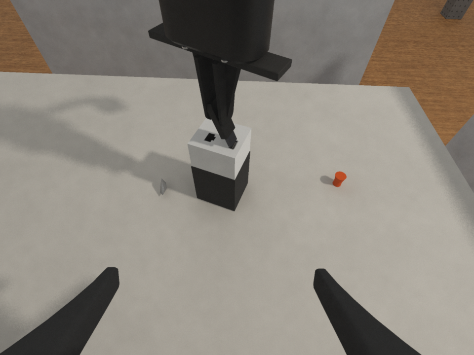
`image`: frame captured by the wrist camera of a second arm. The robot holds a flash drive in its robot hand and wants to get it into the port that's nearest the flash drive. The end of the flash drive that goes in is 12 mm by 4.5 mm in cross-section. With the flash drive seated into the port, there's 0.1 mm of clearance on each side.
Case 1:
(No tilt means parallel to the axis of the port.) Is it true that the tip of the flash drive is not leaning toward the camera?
No
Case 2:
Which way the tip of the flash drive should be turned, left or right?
It should be turned to the left.
